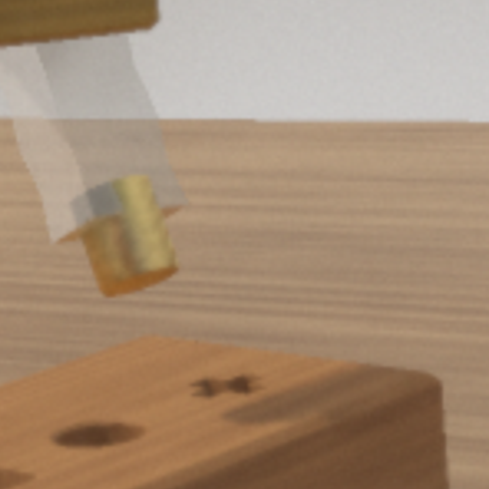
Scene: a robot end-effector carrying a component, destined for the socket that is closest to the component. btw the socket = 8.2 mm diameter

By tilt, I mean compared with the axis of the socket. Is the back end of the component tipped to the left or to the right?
left

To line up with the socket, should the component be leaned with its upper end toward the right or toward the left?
Its upper end should be leaned toward the right.

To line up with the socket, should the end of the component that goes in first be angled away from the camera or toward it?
away

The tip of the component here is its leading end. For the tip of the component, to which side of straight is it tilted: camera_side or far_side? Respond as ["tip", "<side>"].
["tip", "camera_side"]

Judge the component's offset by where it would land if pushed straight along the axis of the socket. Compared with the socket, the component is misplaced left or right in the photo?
Right
